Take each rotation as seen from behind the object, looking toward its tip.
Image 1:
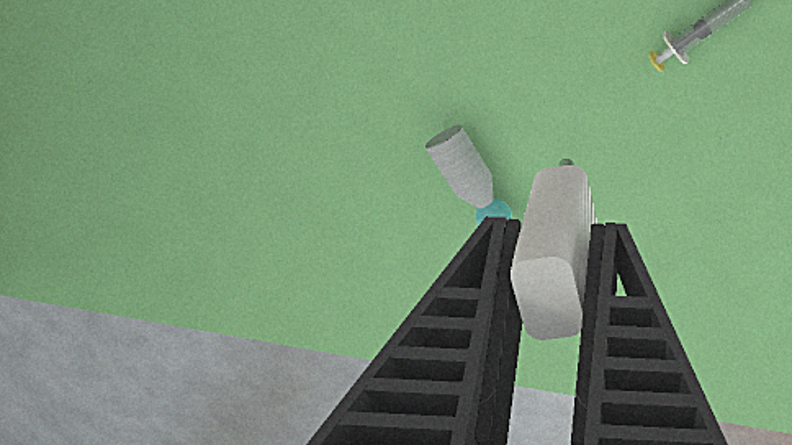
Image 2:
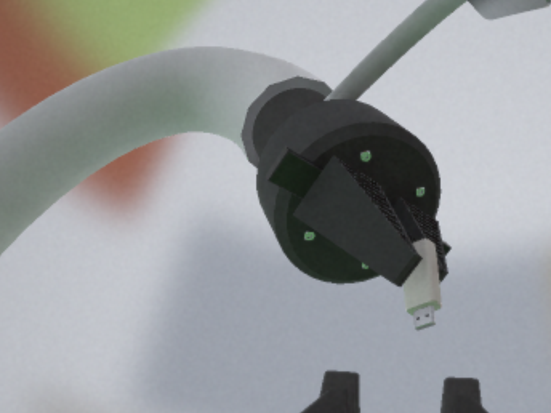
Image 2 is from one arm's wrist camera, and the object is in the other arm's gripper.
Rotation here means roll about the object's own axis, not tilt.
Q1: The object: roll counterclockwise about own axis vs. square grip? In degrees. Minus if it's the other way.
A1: +12
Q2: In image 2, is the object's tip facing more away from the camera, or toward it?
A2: toward
